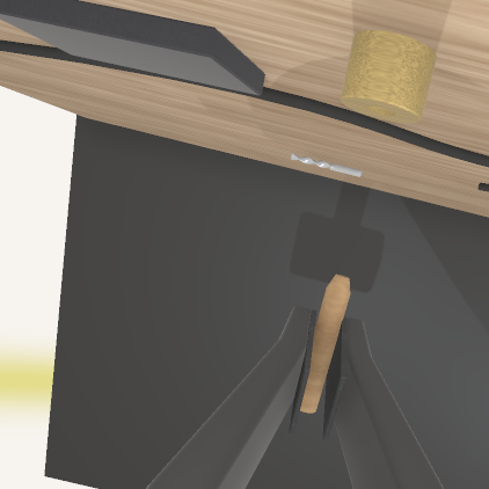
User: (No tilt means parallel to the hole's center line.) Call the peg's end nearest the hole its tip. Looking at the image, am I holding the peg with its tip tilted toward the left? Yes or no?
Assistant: No
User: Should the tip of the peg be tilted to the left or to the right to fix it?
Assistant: The tip should be tilted to the left.
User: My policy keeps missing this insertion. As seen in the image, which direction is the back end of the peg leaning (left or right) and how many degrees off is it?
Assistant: Left, 3 degrees
